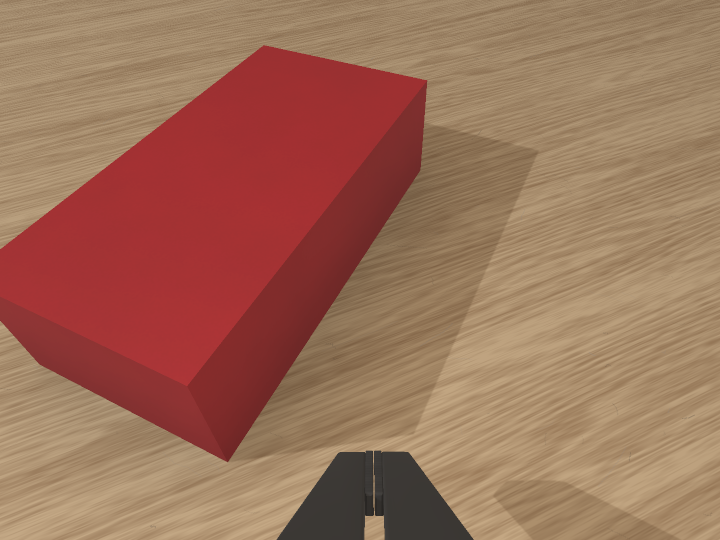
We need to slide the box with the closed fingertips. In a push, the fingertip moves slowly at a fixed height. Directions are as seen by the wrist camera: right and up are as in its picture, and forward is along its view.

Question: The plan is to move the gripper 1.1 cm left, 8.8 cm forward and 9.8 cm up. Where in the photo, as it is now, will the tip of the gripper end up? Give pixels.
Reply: (340, 141)

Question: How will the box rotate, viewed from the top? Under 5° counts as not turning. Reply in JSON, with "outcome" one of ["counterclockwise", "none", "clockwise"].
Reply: {"outcome": "counterclockwise"}

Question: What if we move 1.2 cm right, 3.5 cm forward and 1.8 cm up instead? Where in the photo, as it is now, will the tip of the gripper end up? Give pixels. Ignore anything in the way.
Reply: (411, 360)

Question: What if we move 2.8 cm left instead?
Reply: (257, 458)
